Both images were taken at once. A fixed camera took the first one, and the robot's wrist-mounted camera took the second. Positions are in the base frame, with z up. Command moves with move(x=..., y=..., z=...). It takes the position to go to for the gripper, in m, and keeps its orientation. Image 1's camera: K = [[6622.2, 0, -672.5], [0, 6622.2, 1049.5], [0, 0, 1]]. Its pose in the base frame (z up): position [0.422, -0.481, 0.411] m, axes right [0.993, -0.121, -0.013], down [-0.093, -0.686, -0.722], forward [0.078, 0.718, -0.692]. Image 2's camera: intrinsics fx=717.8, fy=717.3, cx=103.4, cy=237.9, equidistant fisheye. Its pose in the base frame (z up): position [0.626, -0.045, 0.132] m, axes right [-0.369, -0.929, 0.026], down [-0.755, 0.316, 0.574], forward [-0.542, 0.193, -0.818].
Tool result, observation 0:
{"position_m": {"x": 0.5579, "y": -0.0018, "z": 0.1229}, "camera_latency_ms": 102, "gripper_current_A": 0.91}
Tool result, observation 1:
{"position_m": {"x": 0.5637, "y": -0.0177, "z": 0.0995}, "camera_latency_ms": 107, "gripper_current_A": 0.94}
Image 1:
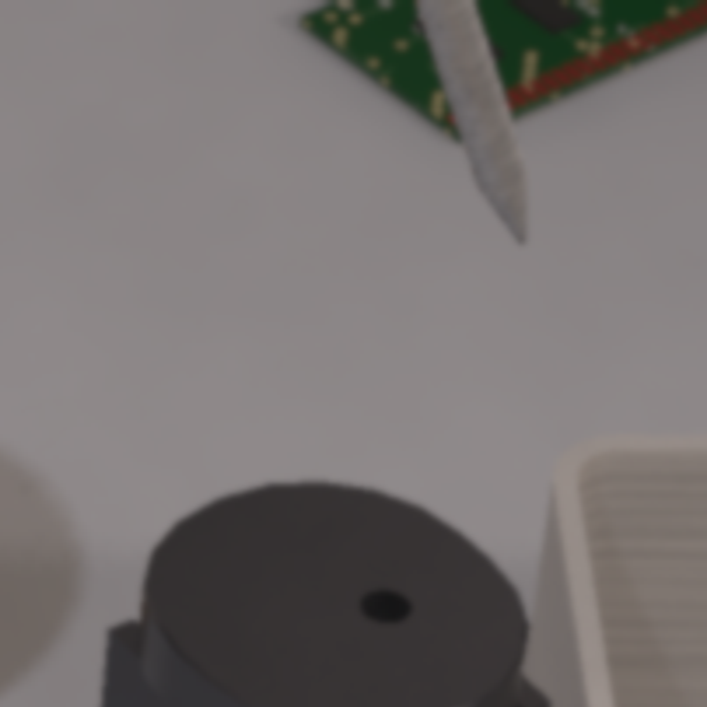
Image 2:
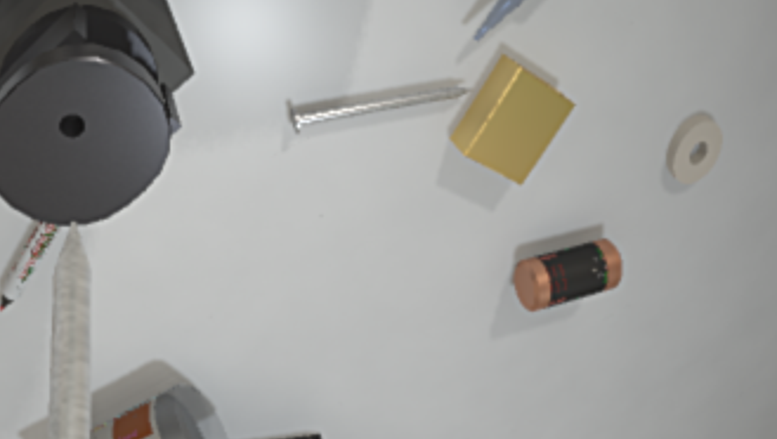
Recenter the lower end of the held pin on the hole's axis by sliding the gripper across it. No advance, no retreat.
move(x=0.5567, y=-0.0139, z=0.0995)
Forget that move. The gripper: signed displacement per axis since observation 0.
{"x": 0.0058, "y": -0.0159, "z": -0.0234}
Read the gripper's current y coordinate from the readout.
-0.0177 m
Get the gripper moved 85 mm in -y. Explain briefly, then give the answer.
Now at {"x": 0.5637, "y": -0.0177, "z": 0.0995}
Move by {"x": 0.0000, "y": -0.0850, "z": 0.0000}
x: 0.5637 + 0.0000 = 0.5637
y: -0.0177 - 0.0850 = -0.1027
z: 0.0995 + 0.0000 = 0.0995
Final answer: move(x=0.5637, y=-0.1027, z=0.0995)
